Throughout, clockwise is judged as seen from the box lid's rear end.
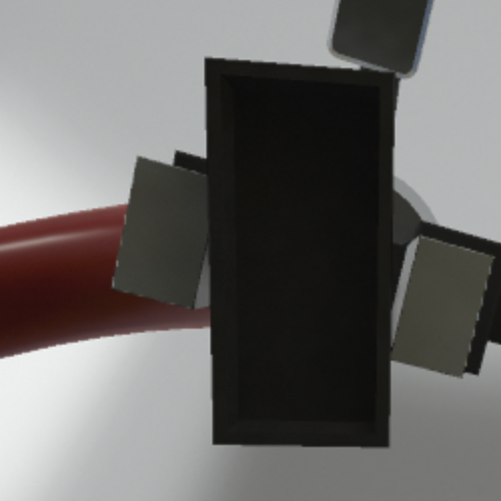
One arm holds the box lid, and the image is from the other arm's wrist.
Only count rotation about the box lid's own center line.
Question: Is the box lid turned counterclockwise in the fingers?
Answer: no

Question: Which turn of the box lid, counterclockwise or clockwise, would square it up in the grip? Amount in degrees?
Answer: 12.7° counterclockwise
